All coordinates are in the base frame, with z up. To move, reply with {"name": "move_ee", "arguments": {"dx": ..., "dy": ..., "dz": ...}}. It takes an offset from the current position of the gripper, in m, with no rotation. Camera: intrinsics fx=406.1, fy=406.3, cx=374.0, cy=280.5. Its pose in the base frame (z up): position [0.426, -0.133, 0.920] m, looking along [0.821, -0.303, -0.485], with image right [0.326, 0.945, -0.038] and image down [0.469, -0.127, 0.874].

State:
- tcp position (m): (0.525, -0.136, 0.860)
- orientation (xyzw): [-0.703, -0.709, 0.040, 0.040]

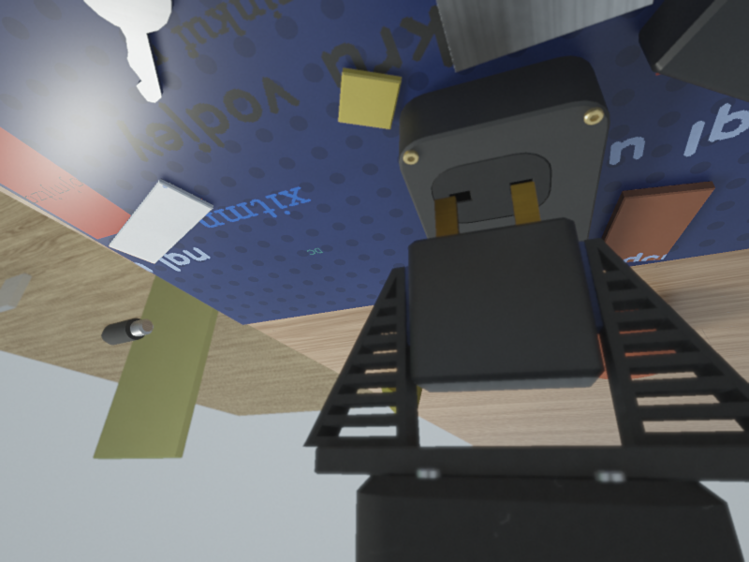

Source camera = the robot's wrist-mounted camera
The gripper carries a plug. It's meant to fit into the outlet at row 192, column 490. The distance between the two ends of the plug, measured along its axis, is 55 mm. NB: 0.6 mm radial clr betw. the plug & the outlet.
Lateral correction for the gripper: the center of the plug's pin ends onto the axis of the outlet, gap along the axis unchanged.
{"name": "move_ee", "arguments": {"dx": 0.025, "dy": 0.002, "dz": 0.000}}
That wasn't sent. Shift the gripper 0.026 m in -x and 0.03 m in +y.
{"name": "move_ee", "arguments": {"dx": -0.026, "dy": 0.030, "dz": 0.000}}
